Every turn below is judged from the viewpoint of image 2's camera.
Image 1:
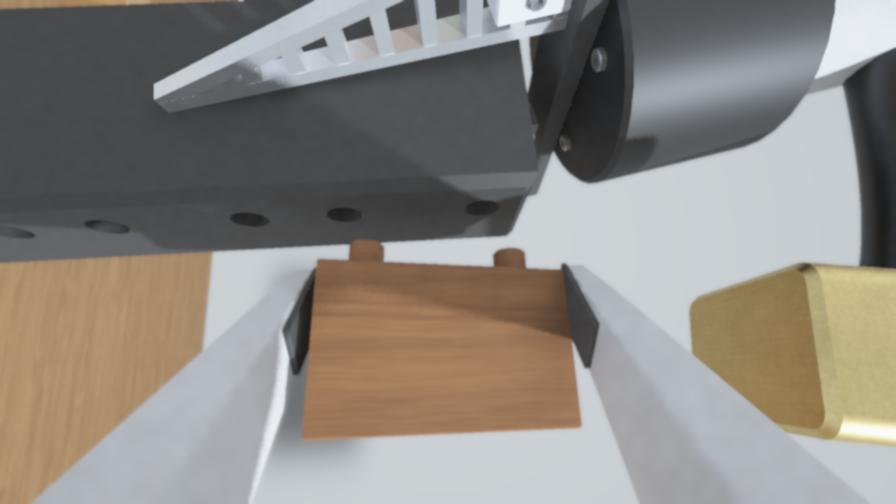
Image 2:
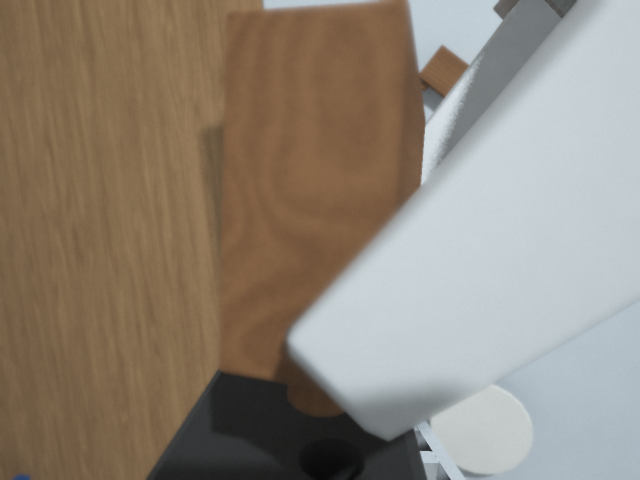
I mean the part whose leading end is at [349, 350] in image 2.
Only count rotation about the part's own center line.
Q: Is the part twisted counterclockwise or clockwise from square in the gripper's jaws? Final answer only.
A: Clockwise
